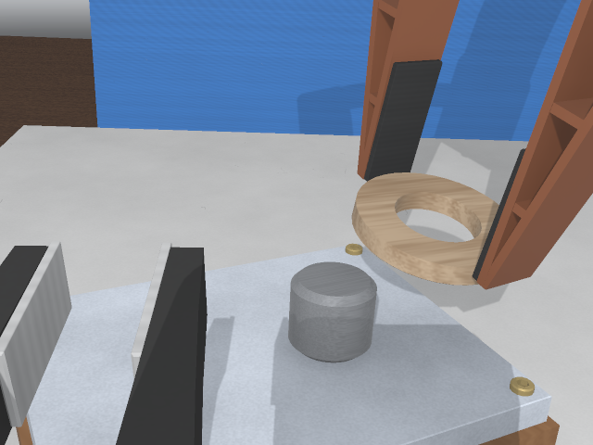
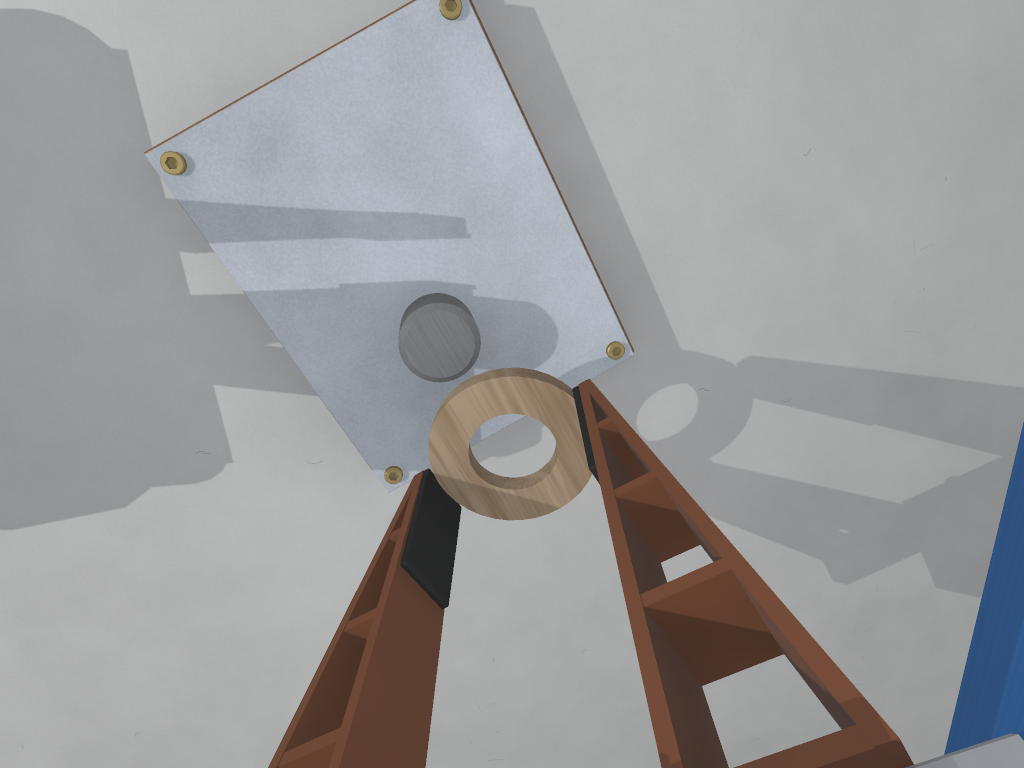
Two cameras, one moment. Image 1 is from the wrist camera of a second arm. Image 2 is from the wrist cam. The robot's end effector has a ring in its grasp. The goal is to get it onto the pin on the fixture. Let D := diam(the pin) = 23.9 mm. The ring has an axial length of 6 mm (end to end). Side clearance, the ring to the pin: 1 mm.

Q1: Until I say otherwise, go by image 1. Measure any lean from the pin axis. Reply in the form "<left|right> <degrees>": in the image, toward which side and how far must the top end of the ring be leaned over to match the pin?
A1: left 9

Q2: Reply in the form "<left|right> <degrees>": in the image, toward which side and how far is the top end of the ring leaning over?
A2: right 9

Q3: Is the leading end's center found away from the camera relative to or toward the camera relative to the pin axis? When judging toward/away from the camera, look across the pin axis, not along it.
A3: Away
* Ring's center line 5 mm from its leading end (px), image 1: (436, 219)

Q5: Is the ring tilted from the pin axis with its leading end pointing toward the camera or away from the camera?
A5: Away

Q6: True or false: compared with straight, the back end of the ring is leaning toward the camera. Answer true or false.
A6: true
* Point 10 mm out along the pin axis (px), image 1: (336, 245)
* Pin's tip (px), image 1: (334, 278)
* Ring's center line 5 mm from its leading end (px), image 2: (513, 450)
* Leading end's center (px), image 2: (513, 441)
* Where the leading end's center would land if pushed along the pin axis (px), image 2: (509, 433)
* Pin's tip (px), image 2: (440, 345)
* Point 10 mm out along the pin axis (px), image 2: (441, 354)
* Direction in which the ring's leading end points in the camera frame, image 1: [-0.17, 0.82, 0.55]
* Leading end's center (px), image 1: (432, 233)
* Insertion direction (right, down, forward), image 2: [-0.16, -0.30, 0.94]
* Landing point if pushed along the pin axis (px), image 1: (429, 251)
